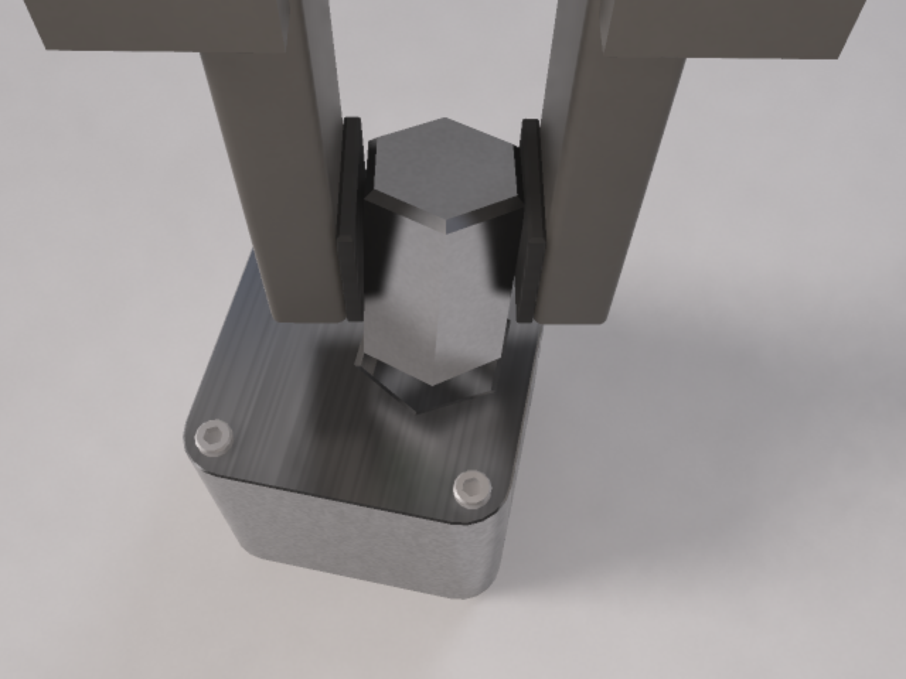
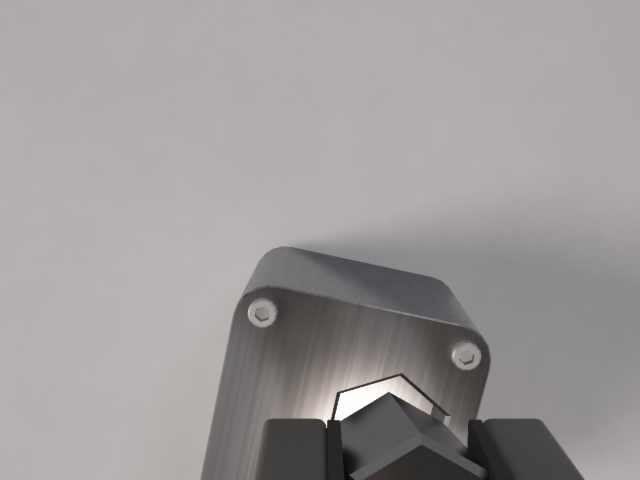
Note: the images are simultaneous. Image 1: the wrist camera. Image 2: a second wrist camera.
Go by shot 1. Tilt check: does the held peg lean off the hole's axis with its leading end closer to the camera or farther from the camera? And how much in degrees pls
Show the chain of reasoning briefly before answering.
Leading end at [432, 330]
30 mm back along its center line: [444, 178]
If it were straight, that would be at [428, 211]
The difference has a component of 35.7 px farther from the camera
At about 6.17 px/mm, that's 35.7 / 6.17 = 5.8 mm
Its tail end leans asin(5.8 / 30) = 11° that way, so its leading end points closer to the camera
=> 11° closer
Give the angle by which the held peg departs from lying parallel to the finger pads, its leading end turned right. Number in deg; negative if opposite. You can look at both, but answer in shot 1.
-3
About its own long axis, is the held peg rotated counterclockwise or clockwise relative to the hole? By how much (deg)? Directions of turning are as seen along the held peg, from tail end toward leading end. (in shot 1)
12° counterclockwise
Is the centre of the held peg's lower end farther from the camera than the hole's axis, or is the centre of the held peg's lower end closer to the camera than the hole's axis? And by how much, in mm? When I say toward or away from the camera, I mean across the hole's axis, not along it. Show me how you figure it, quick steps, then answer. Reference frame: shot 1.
Shot 1: leading end at [432, 330], hole at [433, 342]
Shot 2: leading end at [387, 453], hole at [386, 435]
Let g be the gap along the axis, d the offset away from shot 1's camera, and s the offset to the right in shot 1
s ≈ -0.1 mm
In shot 1 it looks 1.8 mm out along the axis: 0.49 g + 0.87 d = 1.8
In shot 2 it looks 3.3 mm out along the axis: 0.44 g - 0.89 d + 0.13 s = 3.3
Solving: g = 5.5 mm, d = -1.0 mm
=> 1.0 mm closer
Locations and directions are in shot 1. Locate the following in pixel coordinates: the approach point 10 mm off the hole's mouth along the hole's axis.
[432, 309]
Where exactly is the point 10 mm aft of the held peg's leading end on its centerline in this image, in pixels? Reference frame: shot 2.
[396, 469]
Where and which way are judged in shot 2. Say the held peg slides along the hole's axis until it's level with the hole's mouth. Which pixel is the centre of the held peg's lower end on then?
[385, 439]
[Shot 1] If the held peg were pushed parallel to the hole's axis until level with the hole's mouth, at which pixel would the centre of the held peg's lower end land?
[432, 348]
